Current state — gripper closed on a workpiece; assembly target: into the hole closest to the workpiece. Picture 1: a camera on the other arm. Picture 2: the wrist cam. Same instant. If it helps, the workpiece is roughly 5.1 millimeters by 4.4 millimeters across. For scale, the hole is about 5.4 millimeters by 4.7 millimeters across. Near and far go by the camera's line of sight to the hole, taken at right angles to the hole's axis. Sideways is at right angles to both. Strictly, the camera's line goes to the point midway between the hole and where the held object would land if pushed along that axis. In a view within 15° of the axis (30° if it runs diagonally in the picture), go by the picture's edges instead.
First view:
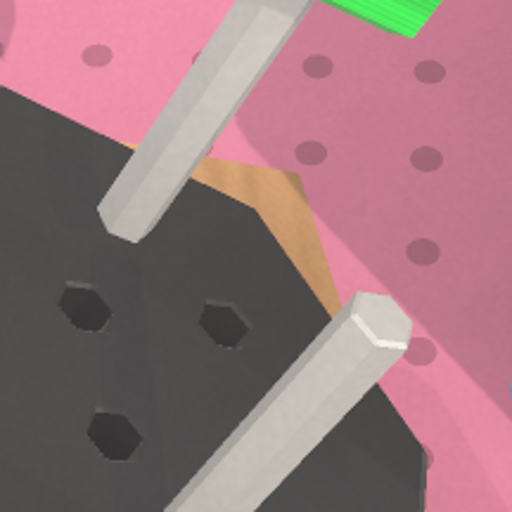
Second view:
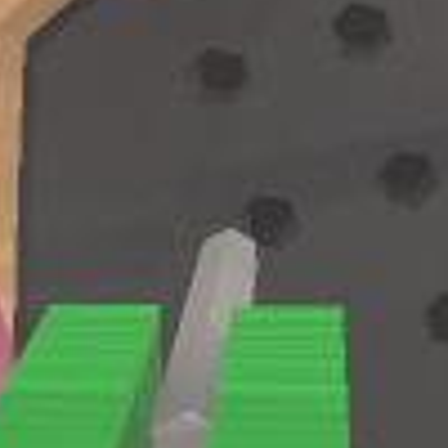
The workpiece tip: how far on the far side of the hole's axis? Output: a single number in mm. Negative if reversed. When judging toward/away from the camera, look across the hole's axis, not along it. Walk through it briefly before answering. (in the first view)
The first view: tip at [122, 221], hole at [87, 306]
The second view: tip at [230, 255], hole at [268, 222]
Let g be the gap along the axis, d the offset away from the first view's camera, and s the offset to the right in the first view
s ≈ -1.7 mm
In the first view it looks 7.6 mm out along the axis: 0.72 g + 0.69 d + 0.01 s = 7.6
In the second view it looks -2.8 mm across the axis (right is positive): -0.98 d + 0.2 s = -2.8
Solving: g = 8.2 mm, d = 2.5 mm
Answer: 2.5
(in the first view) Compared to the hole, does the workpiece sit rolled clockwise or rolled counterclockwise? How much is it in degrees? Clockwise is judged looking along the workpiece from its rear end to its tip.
18° clockwise
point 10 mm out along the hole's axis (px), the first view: [137, 235]
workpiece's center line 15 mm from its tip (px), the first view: [204, 102]
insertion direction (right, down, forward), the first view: [-0.46, 0.54, 0.70]
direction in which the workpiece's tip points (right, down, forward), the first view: [-0.46, 0.54, 0.70]
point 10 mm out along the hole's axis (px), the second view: [264, 253]
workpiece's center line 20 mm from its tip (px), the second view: [213, 333]
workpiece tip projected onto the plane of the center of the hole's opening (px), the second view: [235, 230]
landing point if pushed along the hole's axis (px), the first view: [82, 279]
